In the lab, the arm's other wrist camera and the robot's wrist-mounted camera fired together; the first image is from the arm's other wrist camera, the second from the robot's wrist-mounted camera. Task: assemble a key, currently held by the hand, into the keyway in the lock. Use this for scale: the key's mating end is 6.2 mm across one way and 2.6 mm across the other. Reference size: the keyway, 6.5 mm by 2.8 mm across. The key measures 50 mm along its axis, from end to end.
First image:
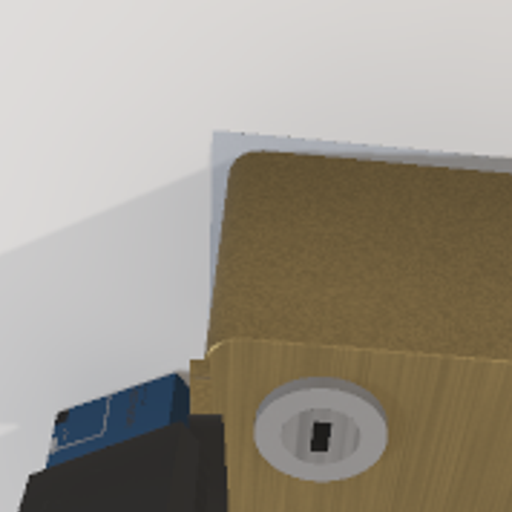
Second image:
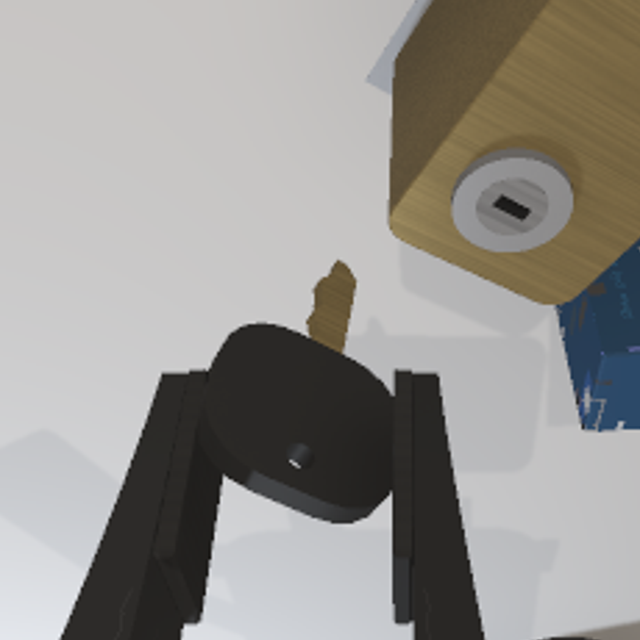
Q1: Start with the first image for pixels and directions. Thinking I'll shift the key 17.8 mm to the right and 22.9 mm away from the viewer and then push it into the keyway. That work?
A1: Not yet. Tilt the key's rear end 6.4° to the left and 7.9° away from the viewer, pivoting on its tip. Then make that move, and push it straight in.
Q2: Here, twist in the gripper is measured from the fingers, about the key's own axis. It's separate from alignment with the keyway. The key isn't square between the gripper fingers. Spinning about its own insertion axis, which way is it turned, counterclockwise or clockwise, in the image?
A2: clockwise
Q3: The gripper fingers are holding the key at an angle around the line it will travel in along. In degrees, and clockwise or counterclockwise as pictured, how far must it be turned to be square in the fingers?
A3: 30.8 degrees, counterclockwise
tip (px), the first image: (199, 366)
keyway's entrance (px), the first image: (320, 437)
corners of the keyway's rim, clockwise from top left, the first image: (313, 421), (332, 422), (327, 452), (309, 450)
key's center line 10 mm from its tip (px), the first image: (201, 412)
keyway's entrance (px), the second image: (512, 207)
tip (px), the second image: (338, 267)
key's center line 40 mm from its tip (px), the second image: (300, 439)
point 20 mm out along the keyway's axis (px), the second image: (520, 292)
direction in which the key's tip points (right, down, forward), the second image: [0.07, -0.67, 0.74]
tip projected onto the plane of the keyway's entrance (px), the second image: (342, 222)
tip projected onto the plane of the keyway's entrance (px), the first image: (206, 310)
